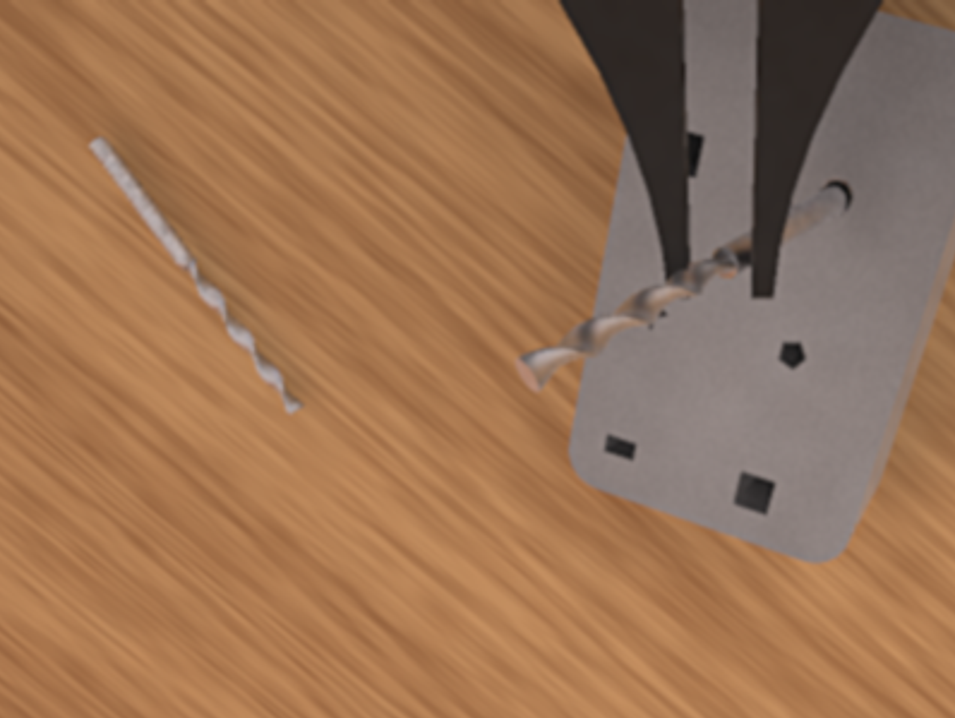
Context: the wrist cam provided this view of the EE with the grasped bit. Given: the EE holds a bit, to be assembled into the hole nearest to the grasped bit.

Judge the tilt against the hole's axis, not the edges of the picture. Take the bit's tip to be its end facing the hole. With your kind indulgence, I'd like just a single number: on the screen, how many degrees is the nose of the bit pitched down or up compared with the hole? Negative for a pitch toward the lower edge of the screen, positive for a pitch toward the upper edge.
+12°

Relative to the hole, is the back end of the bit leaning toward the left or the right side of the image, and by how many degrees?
Toward the left side, 16 degrees

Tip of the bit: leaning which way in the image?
Right

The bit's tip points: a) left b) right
b
